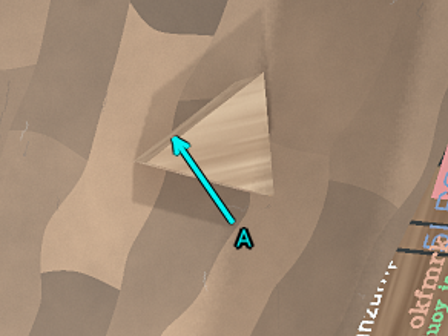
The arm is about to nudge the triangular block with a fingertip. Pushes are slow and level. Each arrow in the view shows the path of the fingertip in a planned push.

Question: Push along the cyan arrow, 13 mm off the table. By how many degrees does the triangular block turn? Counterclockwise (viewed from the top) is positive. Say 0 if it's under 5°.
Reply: -23
